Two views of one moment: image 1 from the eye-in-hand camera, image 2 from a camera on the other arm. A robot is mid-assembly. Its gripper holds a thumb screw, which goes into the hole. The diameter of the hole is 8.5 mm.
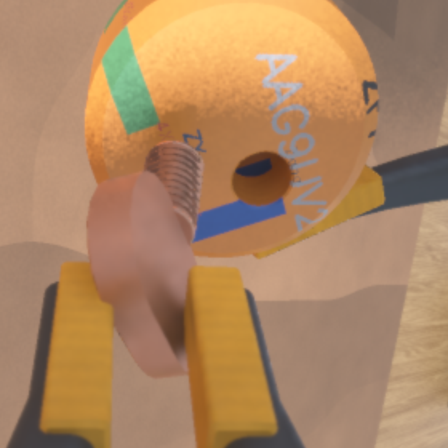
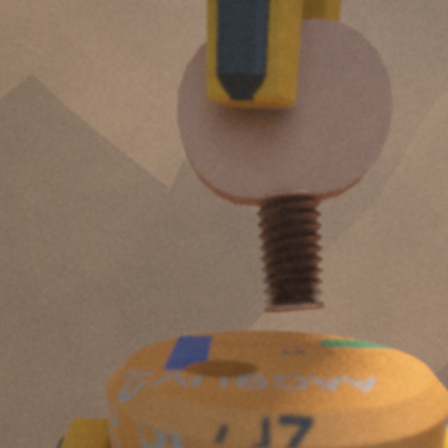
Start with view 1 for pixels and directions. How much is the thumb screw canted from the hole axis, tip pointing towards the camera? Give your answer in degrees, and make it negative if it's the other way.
7
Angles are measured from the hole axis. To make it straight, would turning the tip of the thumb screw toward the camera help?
No
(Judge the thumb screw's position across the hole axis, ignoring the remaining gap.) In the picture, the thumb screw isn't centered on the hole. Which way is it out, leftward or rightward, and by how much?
Leftward, 11.1 mm
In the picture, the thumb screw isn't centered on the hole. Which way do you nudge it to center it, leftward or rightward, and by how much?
Rightward, 11.1 mm
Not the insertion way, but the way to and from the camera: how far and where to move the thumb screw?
7.8 mm farther from the camera
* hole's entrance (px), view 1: x=262, y=180
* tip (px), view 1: x=174, y=164
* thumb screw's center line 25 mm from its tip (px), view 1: x=149, y=304
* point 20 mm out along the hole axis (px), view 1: x=286, y=261
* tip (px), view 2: x=294, y=310
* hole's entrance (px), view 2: x=221, y=366
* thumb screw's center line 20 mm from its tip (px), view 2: x=284, y=132
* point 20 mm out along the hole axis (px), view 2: x=221, y=163
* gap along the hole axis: 4.6 mm
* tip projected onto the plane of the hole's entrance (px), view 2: x=292, y=346
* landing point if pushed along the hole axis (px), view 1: x=173, y=149
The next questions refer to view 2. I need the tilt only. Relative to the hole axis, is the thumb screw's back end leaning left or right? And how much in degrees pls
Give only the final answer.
left, 6 degrees
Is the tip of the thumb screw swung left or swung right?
It's swung right.
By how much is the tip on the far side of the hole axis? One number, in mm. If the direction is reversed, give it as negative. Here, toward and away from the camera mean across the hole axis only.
10.6
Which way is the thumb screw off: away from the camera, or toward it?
away
